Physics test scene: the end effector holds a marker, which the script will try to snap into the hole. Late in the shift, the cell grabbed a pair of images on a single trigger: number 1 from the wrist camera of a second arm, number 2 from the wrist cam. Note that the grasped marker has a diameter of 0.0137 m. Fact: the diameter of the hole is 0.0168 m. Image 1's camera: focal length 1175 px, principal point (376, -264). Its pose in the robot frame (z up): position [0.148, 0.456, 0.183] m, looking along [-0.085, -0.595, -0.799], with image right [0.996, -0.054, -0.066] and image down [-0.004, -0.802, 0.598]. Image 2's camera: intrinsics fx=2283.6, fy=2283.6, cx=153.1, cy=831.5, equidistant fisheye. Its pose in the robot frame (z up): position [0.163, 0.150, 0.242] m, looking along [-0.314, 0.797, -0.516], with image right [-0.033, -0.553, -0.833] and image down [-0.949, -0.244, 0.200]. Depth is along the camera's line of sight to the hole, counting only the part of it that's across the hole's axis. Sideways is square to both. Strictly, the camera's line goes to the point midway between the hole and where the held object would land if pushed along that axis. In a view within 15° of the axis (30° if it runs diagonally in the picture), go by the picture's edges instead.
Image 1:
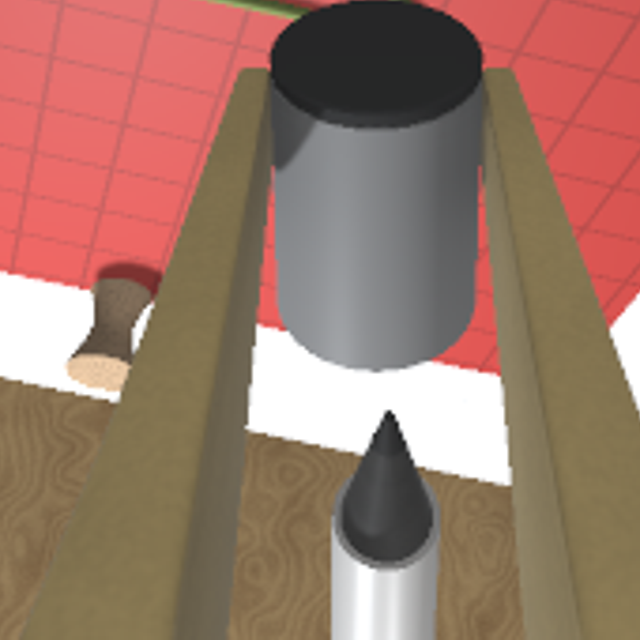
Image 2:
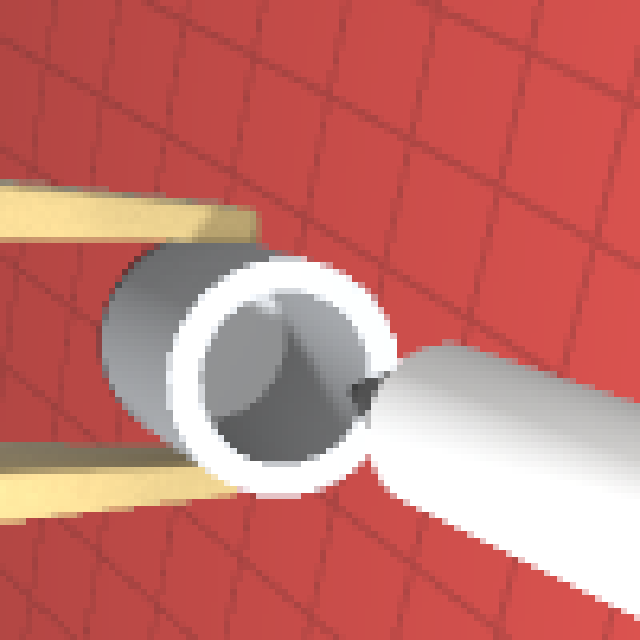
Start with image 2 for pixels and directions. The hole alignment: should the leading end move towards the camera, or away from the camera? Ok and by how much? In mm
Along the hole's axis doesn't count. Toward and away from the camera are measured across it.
towards, 0.1 mm
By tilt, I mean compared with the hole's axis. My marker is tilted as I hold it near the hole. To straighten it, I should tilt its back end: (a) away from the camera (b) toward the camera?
b
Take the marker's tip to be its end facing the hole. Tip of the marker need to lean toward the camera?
No
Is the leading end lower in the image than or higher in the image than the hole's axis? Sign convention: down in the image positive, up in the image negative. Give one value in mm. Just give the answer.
-1.7
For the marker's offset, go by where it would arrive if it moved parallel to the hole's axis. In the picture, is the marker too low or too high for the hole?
It's too high in the picture.
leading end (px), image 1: (389, 415)
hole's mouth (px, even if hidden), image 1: (376, 292)
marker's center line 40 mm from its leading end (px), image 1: (383, 627)
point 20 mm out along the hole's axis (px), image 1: (376, 429)
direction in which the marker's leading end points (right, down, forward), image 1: [0.02, -0.93, -0.38]
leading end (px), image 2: (355, 391)
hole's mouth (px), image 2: (285, 378)
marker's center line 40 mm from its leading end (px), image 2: (580, 483)
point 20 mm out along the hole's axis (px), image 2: (350, 410)
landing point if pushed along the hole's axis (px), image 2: (294, 362)
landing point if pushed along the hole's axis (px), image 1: (389, 287)
